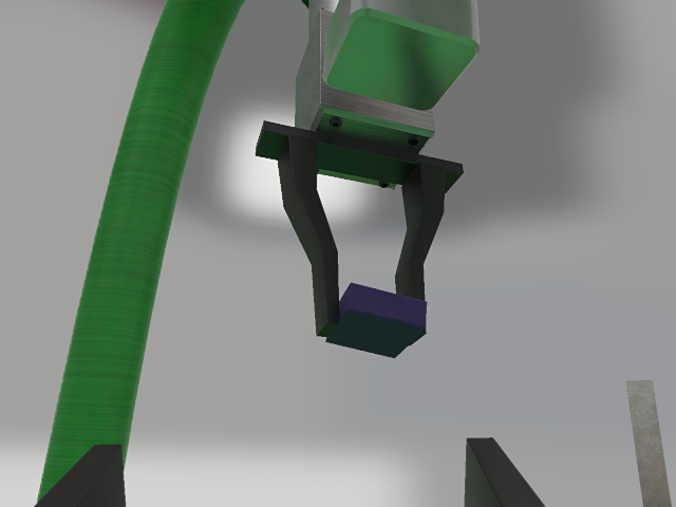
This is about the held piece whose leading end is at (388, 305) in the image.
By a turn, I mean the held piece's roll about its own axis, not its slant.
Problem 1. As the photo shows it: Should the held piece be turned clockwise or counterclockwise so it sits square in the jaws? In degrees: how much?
10° counterclockwise
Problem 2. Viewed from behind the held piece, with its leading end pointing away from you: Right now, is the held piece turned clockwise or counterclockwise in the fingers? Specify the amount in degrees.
10° counterclockwise
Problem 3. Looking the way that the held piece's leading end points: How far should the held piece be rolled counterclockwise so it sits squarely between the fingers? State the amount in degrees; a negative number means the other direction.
-10
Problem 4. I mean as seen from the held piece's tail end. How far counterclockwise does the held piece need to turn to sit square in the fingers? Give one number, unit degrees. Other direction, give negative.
-10
